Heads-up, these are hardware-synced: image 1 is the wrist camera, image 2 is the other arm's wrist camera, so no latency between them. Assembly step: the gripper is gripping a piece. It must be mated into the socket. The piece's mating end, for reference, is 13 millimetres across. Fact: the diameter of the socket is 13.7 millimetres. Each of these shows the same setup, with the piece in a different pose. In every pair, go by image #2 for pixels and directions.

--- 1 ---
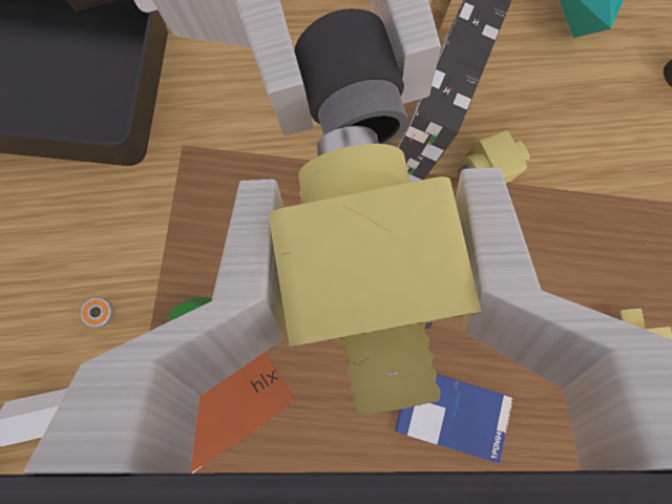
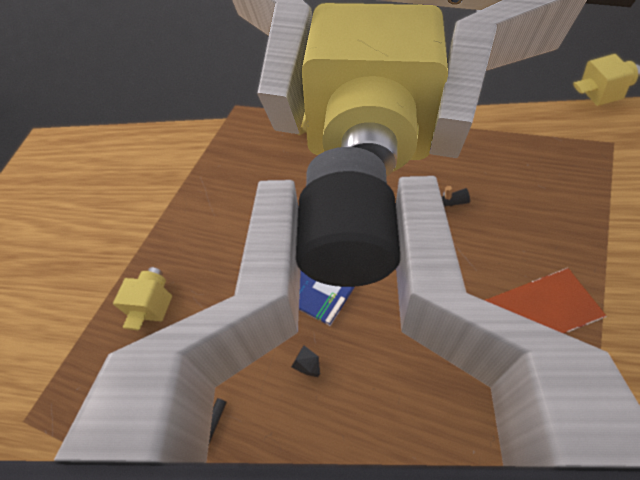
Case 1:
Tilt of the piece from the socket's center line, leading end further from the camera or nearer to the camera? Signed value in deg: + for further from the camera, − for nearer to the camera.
-2
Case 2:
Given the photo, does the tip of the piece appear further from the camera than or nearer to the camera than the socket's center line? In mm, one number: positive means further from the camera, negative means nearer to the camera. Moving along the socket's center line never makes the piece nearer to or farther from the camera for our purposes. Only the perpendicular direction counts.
-2
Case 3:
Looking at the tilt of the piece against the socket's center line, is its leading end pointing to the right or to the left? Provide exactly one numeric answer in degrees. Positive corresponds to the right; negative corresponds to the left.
-5
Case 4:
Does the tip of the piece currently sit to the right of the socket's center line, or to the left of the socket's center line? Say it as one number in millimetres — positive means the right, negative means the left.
5
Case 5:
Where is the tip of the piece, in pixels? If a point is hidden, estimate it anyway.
(368, 163)
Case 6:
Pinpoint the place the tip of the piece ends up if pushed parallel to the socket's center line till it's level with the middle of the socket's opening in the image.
(368, 166)
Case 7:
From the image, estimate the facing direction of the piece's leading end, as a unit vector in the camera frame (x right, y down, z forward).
[-0.10, 0.83, -0.56]

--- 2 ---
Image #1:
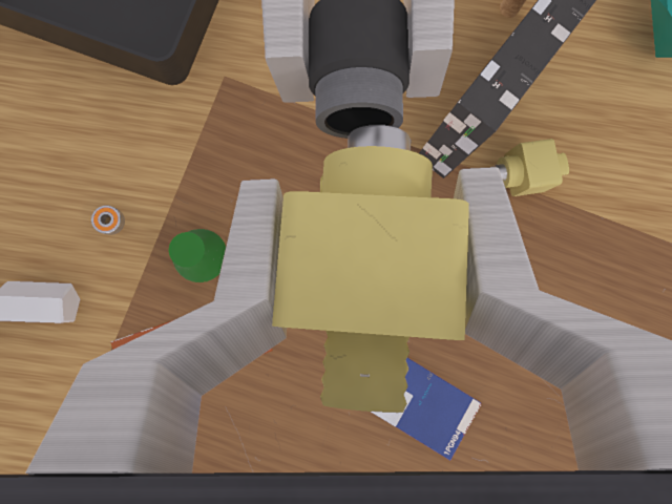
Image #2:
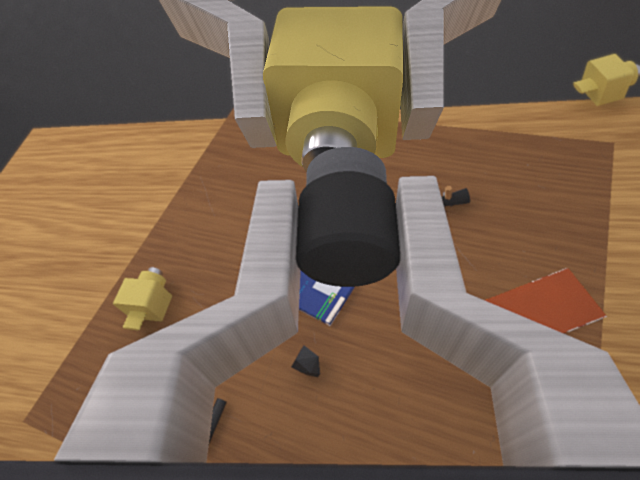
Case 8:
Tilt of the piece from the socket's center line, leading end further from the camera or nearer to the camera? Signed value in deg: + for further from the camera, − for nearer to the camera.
1
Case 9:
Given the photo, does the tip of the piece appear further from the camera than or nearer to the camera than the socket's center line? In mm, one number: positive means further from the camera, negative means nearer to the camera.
0
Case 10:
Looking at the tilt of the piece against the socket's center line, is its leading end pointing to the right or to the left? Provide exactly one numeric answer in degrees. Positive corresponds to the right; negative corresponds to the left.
-4
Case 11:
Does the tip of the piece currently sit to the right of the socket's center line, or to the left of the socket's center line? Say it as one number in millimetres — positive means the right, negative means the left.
-4
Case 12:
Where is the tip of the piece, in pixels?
(328, 165)
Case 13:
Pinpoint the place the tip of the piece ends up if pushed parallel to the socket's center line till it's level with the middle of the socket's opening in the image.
(328, 176)
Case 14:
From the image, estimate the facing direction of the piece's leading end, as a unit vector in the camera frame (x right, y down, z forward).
[-0.09, 0.85, -0.52]

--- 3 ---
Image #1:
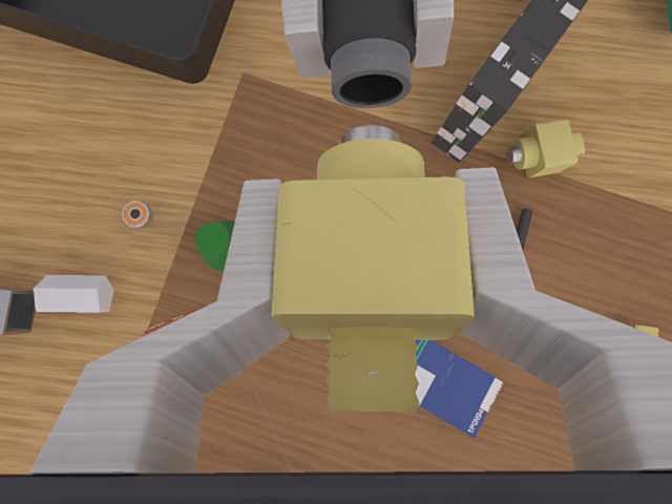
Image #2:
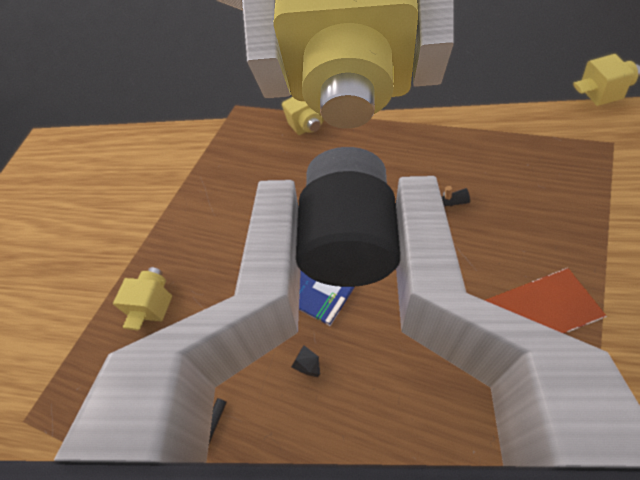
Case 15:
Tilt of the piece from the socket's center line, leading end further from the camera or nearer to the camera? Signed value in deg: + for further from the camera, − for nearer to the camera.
10
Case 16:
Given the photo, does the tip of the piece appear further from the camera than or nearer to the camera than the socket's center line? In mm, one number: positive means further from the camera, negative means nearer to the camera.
-6
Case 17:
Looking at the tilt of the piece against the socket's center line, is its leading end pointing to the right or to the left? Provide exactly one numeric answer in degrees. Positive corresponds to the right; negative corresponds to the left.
-1
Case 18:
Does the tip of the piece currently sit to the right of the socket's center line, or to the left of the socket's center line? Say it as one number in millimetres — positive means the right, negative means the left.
1
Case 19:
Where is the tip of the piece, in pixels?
(347, 112)
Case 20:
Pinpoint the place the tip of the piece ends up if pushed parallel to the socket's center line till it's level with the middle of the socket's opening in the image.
(348, 157)
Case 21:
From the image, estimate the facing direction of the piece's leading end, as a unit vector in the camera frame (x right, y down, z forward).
[-0.03, 0.93, -0.38]

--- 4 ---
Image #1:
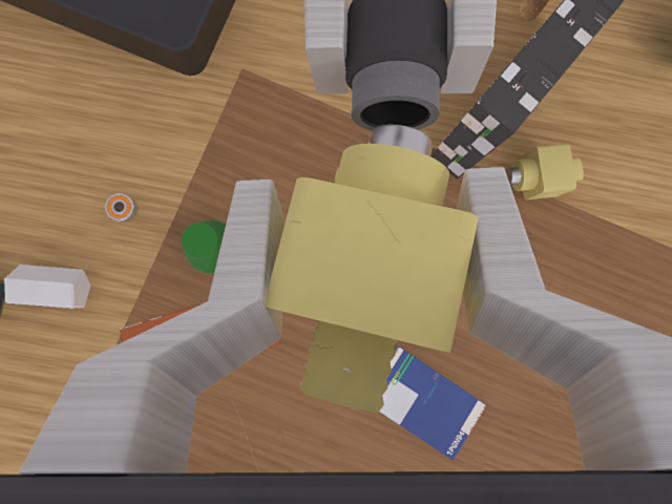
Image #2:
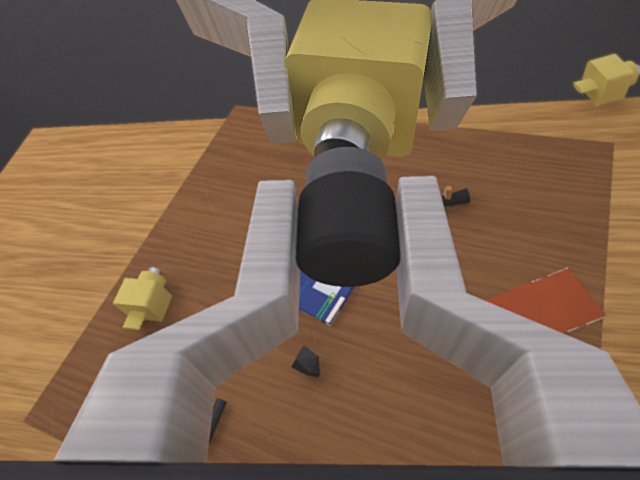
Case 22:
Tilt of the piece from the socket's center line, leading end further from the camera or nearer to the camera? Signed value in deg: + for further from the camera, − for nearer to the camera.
0
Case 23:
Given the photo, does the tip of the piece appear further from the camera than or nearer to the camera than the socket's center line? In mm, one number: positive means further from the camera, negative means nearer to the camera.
0
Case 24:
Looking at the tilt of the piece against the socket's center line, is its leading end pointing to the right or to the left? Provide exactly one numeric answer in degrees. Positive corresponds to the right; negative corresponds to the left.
-12
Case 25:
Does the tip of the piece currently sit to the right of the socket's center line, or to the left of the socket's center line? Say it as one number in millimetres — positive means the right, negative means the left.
-1
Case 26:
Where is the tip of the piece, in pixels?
(339, 157)
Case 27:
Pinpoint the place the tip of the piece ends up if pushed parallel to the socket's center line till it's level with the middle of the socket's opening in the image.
(339, 173)
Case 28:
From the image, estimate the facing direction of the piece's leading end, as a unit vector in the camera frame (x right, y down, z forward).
[-0.22, 0.83, -0.51]

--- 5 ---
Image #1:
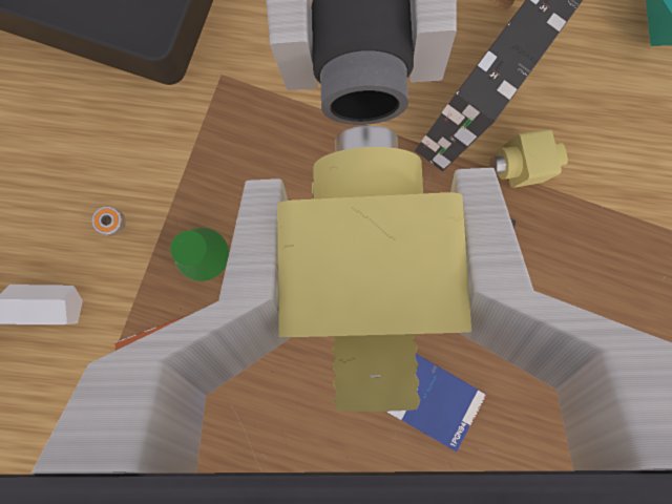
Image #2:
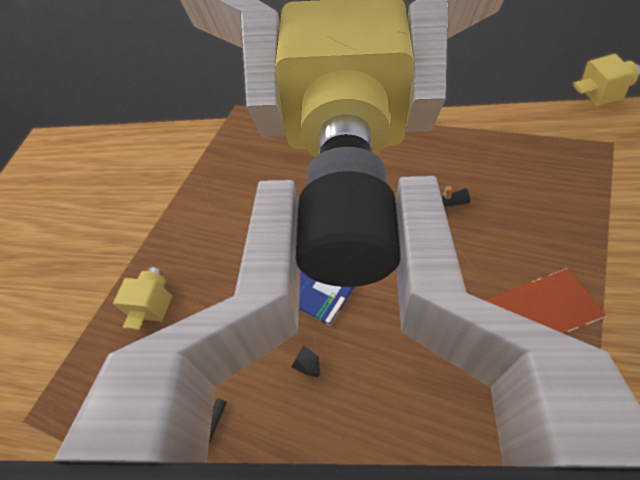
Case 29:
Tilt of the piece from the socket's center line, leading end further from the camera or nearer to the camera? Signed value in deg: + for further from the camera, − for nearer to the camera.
0
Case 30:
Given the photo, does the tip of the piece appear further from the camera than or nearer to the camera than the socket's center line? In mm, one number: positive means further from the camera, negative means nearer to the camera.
0
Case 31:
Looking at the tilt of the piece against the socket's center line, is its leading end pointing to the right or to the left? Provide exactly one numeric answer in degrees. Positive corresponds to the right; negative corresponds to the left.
0
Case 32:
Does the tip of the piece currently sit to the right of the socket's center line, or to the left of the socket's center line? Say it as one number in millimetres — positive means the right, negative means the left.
0
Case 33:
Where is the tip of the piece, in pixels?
(345, 153)
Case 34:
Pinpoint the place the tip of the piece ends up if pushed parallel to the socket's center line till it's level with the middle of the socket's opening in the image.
(346, 175)
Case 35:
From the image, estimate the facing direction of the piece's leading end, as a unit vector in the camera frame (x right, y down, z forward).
[-0.02, 0.84, -0.54]

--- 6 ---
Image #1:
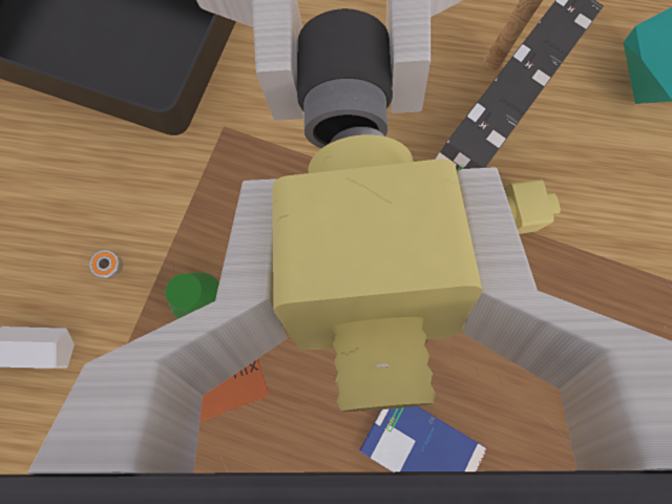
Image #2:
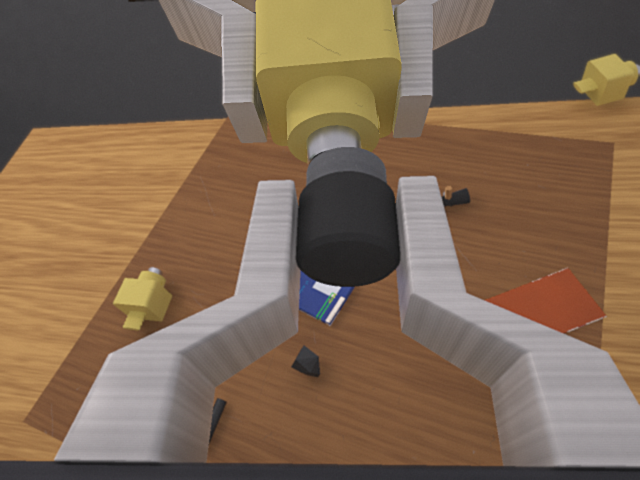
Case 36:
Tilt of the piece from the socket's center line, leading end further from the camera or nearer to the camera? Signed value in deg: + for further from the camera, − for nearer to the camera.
10
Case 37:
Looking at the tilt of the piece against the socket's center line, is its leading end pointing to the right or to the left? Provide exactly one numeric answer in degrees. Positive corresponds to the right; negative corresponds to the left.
4
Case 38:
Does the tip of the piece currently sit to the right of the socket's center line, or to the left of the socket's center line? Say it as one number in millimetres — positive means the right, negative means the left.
-2
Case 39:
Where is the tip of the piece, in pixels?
(335, 163)
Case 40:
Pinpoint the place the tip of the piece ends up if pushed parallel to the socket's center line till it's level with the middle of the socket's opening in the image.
(335, 175)
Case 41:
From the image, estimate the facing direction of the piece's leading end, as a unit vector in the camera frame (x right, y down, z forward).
[0.06, 0.92, -0.38]
